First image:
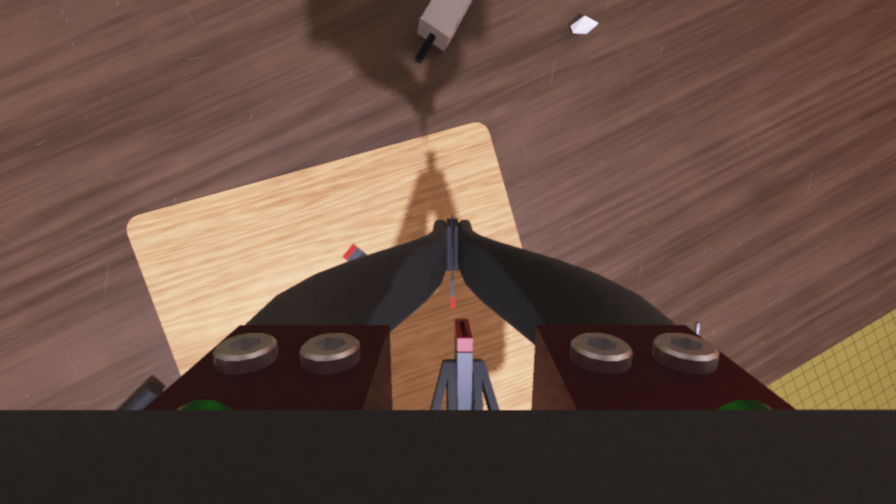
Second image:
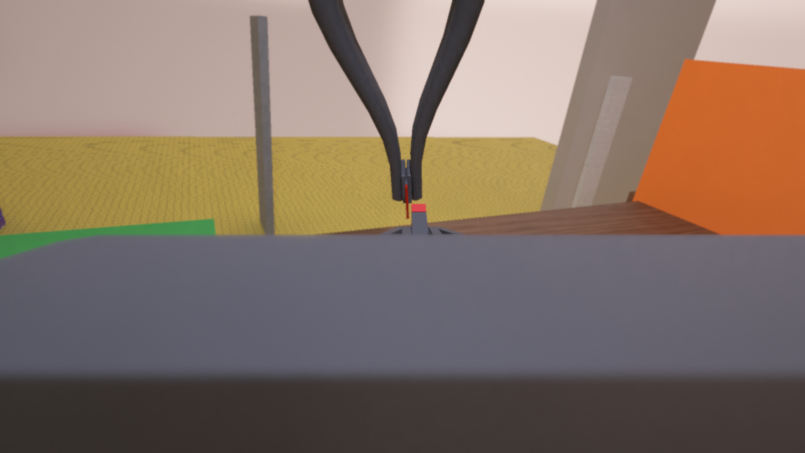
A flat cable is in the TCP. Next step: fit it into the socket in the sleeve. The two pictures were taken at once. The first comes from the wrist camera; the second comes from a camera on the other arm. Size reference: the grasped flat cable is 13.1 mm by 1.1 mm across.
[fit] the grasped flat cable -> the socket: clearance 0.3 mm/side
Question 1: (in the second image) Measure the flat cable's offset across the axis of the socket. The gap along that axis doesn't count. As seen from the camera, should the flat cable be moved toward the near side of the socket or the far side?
far

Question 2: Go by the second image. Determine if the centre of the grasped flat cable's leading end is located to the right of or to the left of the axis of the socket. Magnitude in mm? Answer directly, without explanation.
4.0 mm left

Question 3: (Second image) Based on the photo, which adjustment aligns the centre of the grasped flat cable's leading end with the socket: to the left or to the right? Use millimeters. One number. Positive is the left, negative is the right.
-4.0

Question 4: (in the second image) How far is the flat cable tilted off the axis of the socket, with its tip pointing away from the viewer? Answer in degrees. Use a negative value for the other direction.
-12.9

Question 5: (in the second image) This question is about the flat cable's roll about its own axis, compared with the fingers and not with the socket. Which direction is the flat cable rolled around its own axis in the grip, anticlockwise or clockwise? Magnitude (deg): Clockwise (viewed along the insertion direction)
0.0 degrees

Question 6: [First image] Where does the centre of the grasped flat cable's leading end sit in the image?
(452, 305)

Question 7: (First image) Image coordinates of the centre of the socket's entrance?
(463, 328)

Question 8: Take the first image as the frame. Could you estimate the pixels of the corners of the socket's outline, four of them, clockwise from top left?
(459, 320), (463, 320), (467, 336), (462, 336)

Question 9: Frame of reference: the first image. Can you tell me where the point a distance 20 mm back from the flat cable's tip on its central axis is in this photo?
(452, 249)

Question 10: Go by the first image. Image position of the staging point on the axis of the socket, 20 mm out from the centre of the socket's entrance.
(463, 275)

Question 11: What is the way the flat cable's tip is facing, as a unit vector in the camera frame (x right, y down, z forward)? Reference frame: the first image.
[0.00, 1.00, 0.02]

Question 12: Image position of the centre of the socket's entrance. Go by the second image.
(418, 223)

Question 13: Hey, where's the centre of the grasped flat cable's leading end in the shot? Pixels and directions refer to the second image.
(407, 203)

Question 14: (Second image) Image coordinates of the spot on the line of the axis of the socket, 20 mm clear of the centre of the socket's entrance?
(416, 195)

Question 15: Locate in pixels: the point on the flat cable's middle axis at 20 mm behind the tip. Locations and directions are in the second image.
(406, 188)

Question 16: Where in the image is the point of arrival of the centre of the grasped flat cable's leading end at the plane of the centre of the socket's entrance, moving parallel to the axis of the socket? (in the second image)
(407, 217)

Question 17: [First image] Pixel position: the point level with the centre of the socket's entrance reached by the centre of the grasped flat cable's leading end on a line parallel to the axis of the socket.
(452, 331)

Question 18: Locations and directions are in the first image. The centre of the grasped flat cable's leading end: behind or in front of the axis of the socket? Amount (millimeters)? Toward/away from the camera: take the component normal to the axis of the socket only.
3.0 mm in front

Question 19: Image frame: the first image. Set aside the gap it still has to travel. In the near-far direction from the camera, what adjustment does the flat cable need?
Move it farther from the camera.
